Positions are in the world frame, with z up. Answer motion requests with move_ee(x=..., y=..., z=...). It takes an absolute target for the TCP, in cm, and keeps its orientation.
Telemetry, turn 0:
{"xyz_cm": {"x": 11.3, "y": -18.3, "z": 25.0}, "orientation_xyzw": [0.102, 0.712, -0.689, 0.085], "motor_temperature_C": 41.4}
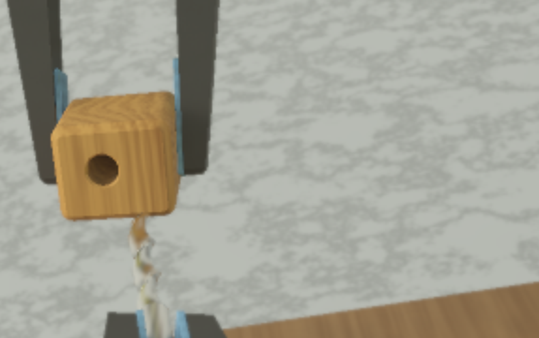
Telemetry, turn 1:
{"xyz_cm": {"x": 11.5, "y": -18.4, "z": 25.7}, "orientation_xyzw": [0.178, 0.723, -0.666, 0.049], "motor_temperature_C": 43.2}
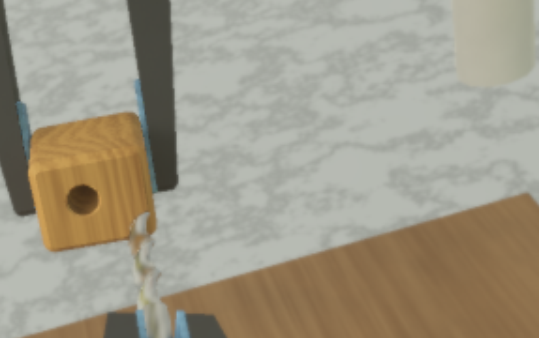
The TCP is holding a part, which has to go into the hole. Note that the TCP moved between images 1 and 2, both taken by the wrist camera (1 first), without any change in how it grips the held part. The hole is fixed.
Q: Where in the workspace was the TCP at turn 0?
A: {"x": 11.3, "y": -18.3, "z": 25.0}
